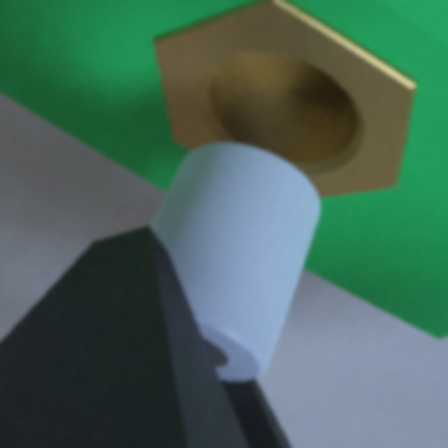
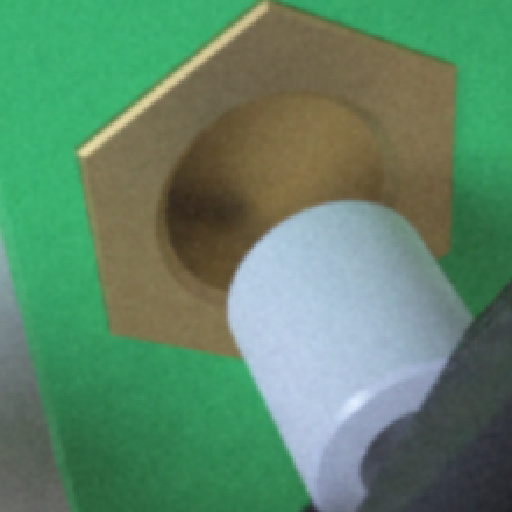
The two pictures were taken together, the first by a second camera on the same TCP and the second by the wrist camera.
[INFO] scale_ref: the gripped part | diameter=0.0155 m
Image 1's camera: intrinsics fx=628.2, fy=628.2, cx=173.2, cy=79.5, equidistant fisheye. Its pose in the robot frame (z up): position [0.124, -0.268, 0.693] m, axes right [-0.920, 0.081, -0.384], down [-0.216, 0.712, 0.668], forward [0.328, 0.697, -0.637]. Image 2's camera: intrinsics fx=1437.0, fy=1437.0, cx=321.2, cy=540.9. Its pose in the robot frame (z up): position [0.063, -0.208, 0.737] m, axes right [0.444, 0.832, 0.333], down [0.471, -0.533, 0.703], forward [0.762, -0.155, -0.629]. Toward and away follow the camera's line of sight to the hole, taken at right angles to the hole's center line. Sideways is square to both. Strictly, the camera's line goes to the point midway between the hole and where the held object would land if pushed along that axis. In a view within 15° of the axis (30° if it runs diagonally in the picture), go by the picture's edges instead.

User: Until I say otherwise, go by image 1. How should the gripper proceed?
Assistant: It's lined up and straight, so push it straight in.
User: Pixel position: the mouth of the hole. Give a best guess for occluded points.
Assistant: [278, 118]
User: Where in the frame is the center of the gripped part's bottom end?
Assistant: [249, 192]
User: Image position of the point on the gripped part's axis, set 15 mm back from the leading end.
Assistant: [197, 315]
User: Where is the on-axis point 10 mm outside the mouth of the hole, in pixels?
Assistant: [252, 185]
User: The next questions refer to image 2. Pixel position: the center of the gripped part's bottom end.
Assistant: [328, 291]
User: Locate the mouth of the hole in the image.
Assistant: [280, 208]
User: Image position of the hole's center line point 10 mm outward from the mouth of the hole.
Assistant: [323, 283]
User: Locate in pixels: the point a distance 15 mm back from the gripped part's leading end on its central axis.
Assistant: [402, 423]
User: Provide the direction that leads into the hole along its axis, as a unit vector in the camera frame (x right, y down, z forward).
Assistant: [-0.33, -0.70, 0.63]
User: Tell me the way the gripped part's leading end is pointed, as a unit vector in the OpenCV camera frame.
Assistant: [-0.33, -0.70, 0.63]
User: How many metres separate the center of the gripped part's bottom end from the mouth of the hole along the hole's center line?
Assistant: 0.011 m
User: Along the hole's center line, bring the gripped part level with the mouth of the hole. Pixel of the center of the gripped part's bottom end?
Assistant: [281, 208]
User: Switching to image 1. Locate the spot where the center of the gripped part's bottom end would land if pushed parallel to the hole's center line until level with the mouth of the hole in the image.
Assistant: [278, 118]
